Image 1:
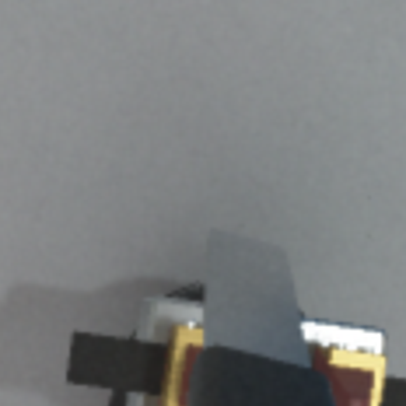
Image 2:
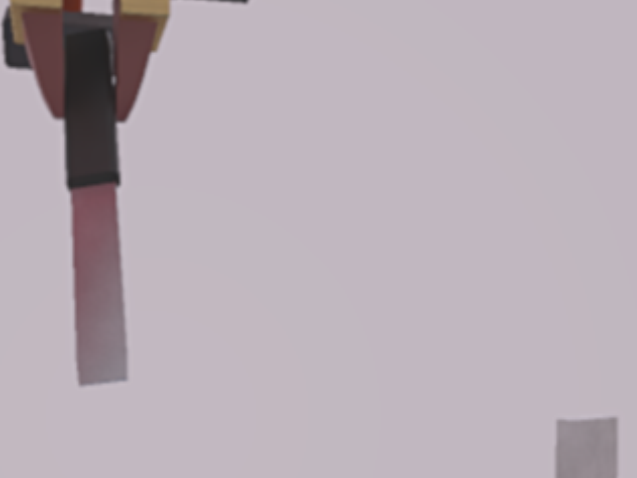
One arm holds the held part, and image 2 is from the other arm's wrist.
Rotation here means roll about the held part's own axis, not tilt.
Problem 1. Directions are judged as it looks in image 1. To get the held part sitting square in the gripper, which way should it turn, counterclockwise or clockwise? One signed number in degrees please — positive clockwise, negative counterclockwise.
-16

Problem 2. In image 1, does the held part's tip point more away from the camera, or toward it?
Away

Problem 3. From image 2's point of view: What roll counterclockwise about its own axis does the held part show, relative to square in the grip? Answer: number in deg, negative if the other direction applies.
+16

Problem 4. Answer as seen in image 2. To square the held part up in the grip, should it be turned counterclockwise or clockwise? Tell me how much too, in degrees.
Clockwise, 16 deg

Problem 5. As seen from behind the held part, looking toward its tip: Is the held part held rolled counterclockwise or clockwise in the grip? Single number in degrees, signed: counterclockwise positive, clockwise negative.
-16
